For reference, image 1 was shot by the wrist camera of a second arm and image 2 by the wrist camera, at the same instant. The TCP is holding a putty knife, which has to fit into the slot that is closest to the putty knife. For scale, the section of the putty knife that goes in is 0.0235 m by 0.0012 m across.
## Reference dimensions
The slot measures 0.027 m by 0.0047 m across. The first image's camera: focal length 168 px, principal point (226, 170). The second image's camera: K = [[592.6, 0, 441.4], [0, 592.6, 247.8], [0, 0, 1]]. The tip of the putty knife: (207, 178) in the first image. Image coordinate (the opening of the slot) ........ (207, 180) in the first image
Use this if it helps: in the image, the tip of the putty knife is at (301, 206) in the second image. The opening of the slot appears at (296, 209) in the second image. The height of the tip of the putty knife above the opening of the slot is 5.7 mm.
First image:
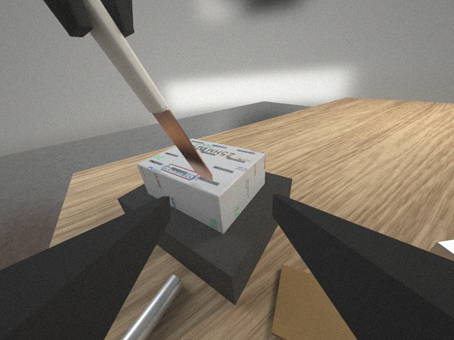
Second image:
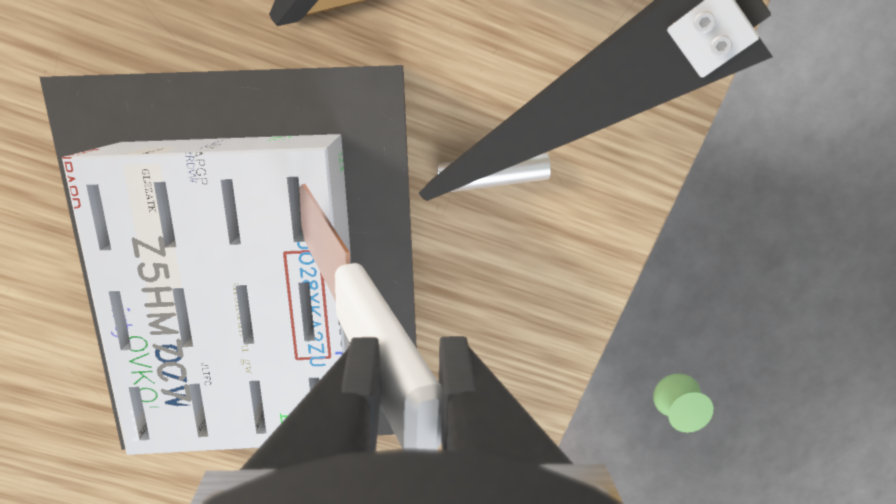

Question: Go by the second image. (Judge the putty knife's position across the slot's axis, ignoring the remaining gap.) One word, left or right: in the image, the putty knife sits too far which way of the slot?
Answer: right

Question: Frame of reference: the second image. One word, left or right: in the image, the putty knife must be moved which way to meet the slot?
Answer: left

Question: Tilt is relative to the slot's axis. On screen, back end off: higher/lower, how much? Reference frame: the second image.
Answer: Lower, 7°

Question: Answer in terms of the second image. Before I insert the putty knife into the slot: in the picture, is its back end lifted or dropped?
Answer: Dropped

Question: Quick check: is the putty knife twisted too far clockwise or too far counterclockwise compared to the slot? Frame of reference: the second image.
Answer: clockwise

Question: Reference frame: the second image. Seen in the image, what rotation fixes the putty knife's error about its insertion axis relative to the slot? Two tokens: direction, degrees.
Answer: anticlockwise 3

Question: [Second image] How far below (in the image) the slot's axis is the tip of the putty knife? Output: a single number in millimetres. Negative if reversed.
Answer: -2.7

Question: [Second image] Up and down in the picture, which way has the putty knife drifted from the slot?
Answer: Up
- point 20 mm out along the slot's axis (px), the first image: (205, 163)
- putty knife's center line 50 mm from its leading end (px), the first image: (178, 137)
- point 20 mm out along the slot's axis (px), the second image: (285, 222)
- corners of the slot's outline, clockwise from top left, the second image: (286, 176), (298, 176), (305, 241), (293, 242)
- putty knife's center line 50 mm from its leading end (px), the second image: (330, 257)
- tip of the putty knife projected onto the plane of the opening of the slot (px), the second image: (303, 203)
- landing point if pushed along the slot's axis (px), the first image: (207, 183)
